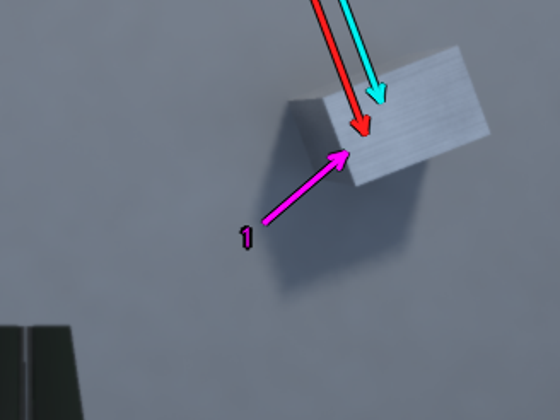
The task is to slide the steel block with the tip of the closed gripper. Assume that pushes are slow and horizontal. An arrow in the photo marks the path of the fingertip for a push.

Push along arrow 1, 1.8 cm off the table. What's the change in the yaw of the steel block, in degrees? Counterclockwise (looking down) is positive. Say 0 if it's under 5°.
0
